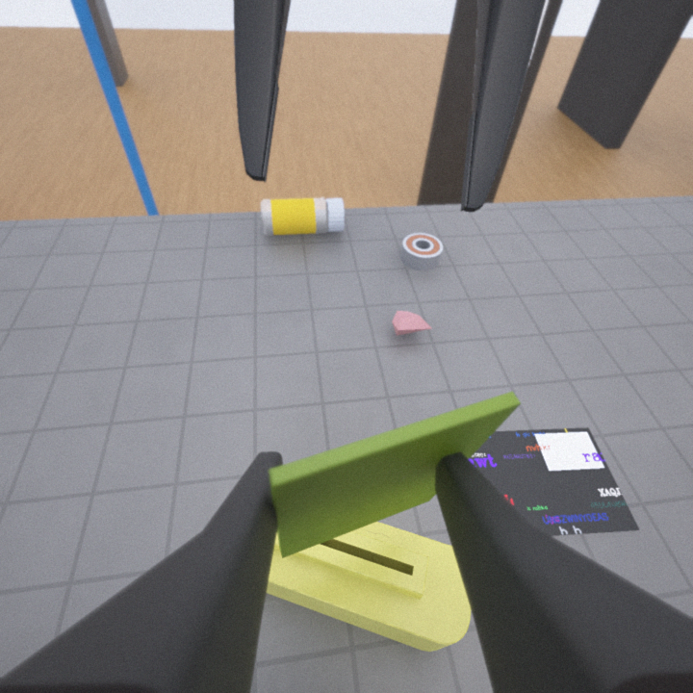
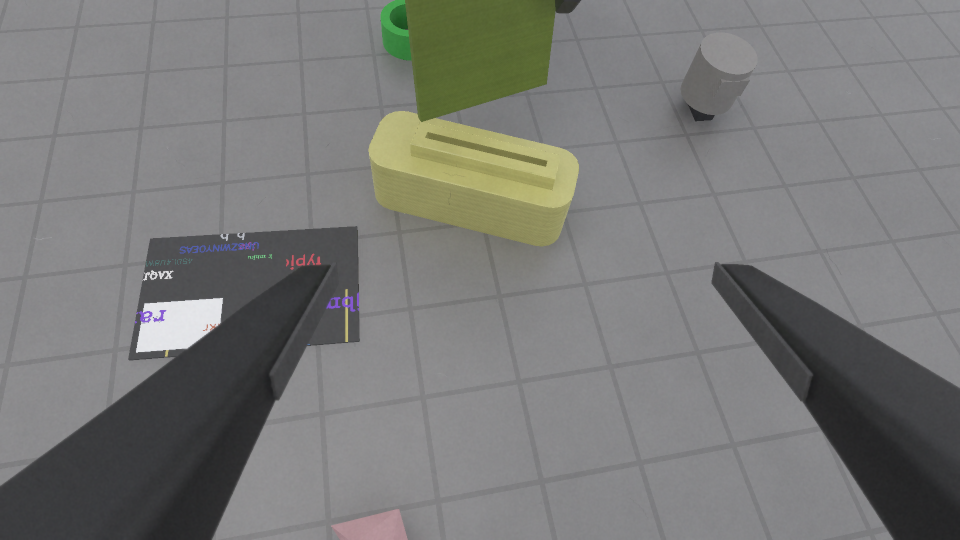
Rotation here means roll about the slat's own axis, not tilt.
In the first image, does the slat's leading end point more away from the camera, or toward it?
Away
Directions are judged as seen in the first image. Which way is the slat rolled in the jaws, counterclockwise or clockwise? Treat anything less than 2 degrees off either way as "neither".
Counterclockwise
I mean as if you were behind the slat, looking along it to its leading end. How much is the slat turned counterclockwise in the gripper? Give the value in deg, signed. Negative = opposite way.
+20.0
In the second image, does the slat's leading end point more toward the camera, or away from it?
Away
